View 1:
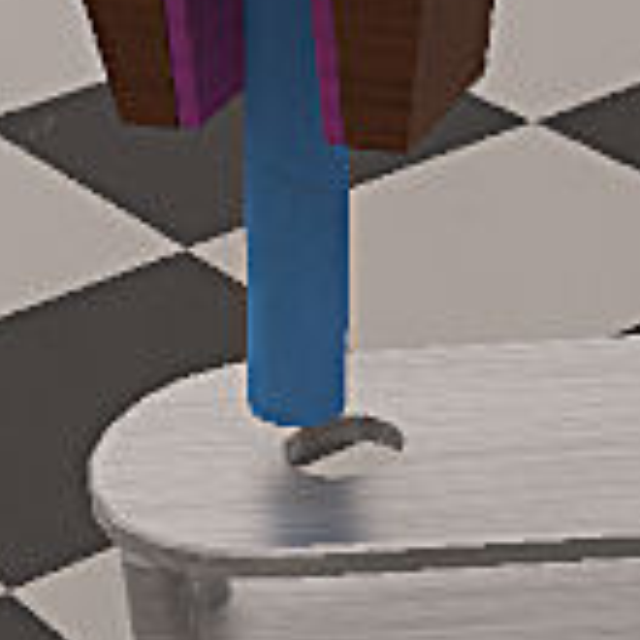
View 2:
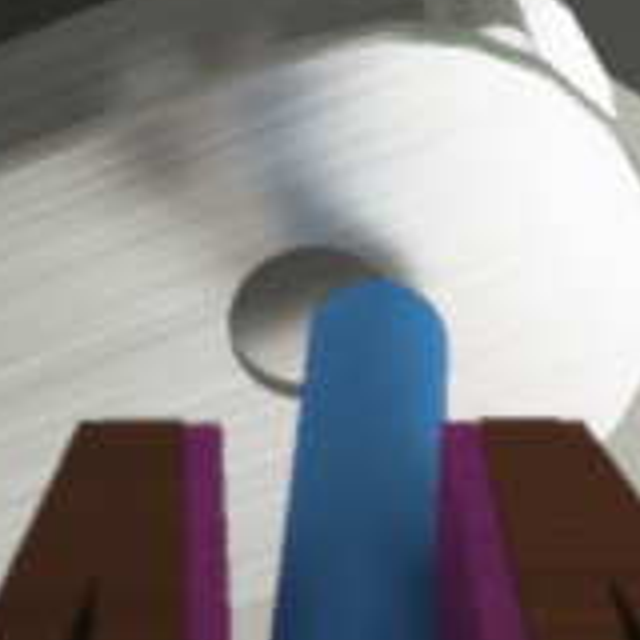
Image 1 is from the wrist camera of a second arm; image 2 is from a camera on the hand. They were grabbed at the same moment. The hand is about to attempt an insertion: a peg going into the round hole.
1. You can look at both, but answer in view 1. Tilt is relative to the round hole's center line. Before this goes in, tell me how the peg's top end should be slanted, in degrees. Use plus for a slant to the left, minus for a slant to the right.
+5°

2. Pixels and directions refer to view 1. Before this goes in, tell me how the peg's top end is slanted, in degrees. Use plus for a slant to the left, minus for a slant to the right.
-5°

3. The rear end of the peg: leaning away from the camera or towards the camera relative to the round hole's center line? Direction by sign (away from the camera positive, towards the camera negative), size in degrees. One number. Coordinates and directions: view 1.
-3

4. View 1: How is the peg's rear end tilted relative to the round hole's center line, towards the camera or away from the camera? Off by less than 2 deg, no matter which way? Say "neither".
towards

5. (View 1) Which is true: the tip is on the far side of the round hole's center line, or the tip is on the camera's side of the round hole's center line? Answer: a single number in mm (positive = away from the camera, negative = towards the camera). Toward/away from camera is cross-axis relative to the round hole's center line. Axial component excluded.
1.0

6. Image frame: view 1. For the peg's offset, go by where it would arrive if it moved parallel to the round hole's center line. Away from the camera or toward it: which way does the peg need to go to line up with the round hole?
toward

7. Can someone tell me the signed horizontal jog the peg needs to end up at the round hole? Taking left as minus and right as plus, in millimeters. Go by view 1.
+3.0 mm

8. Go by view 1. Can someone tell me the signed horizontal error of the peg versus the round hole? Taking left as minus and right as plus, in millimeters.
-3.0 mm
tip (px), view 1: [297, 401]
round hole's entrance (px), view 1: [343, 445]
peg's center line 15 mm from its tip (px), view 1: [297, 220]
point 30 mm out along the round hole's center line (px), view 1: [305, 68]
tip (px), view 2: [378, 344]
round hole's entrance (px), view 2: [313, 324]
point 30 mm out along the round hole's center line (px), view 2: [348, 619]
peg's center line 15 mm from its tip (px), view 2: [368, 482]
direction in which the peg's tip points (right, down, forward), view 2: [0.09, -0.42, 0.90]
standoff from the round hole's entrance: 3.5 mm
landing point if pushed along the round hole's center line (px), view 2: [373, 316]
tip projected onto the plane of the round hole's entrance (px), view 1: [302, 442]
